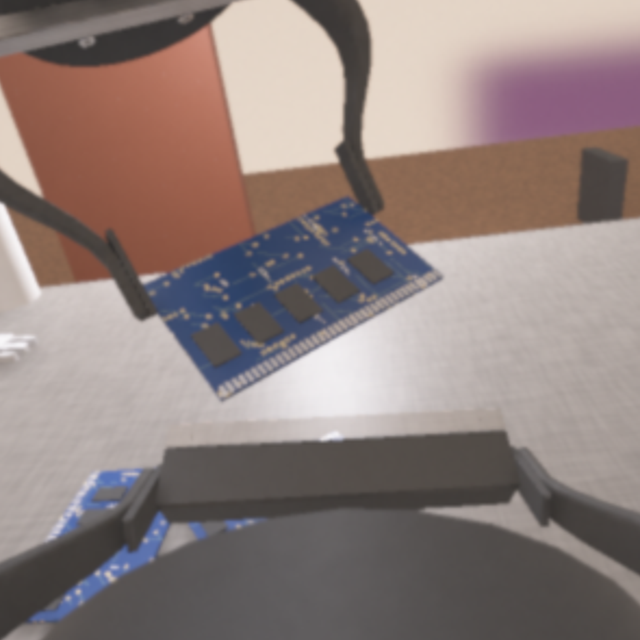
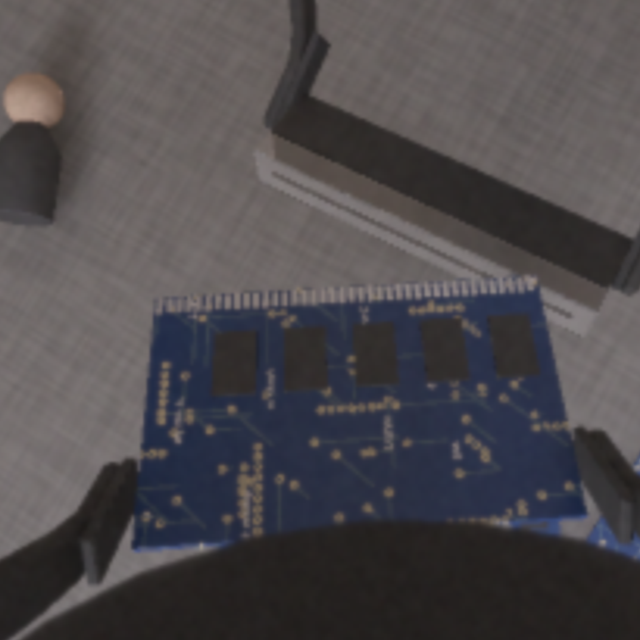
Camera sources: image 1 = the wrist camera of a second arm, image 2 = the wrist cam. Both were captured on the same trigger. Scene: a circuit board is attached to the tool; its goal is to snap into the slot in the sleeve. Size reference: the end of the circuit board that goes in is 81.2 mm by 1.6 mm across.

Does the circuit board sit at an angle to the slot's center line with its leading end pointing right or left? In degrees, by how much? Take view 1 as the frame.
Right, 34.0°
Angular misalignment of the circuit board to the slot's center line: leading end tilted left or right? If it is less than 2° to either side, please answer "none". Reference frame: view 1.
Right
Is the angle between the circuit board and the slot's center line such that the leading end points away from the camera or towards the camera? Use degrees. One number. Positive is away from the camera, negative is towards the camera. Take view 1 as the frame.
1.3
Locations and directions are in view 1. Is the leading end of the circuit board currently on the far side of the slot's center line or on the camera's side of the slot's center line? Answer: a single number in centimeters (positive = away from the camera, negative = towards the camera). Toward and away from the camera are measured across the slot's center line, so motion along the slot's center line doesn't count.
-1.1
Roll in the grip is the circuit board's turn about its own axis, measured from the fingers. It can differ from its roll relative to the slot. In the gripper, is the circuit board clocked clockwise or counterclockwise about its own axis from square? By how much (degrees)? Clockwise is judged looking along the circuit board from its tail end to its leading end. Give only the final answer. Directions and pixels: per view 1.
0.0°
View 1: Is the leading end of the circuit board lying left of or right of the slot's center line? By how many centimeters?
Right, 0.3 cm
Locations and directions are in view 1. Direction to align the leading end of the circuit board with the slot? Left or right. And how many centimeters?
Left, 0.3 cm
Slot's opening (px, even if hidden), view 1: [337, 425]
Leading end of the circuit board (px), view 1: [343, 333]
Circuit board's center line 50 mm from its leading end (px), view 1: [255, 242]
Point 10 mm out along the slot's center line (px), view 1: [336, 396]
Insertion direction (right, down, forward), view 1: [0.07, 0.79, -0.61]
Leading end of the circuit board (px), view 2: [348, 288]
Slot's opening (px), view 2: [413, 241]
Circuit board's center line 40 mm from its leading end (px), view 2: [359, 467]
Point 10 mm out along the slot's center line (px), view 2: [393, 271]
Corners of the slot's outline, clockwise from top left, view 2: [275, 172], [567, 312], [565, 316], [275, 177]
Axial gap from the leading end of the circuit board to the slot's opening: 2.5 cm
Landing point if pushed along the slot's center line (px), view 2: [405, 208]
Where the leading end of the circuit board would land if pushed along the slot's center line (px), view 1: [347, 404]
